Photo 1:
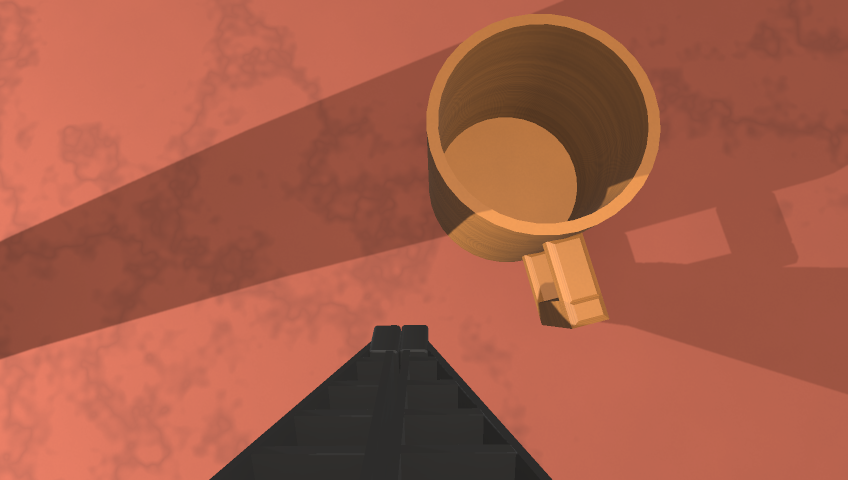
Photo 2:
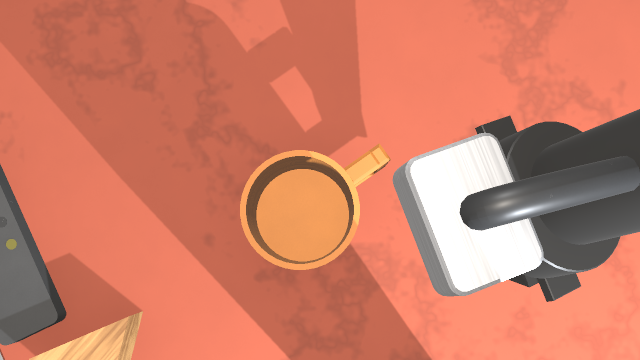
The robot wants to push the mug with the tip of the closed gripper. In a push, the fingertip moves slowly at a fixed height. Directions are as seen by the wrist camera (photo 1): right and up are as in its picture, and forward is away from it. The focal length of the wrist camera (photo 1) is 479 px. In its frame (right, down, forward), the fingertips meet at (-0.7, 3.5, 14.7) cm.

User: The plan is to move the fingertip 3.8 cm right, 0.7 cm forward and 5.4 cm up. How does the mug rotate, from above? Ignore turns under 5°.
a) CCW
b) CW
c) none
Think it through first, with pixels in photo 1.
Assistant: The push goes from (402, 353) to (521, 179).
In photo 1, it goes mostly up.
The center of mass is at (522, 179). Projected to the push's height, it's at (538, 154).
The push's line passes through the center of mass.
Pushing up, through the center of mass, slides it with almost no turn.
Answer: c

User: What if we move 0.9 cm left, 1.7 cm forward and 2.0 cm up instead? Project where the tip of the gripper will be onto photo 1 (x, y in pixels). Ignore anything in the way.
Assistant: (378, 283)

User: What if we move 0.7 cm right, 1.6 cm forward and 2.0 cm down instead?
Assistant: (426, 400)

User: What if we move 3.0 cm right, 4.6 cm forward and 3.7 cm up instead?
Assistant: (480, 235)

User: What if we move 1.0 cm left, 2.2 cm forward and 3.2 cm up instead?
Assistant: (378, 247)

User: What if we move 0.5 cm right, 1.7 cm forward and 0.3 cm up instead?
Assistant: (419, 333)

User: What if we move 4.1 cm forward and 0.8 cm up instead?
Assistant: (407, 307)

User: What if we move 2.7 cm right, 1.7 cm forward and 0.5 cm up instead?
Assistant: (482, 326)
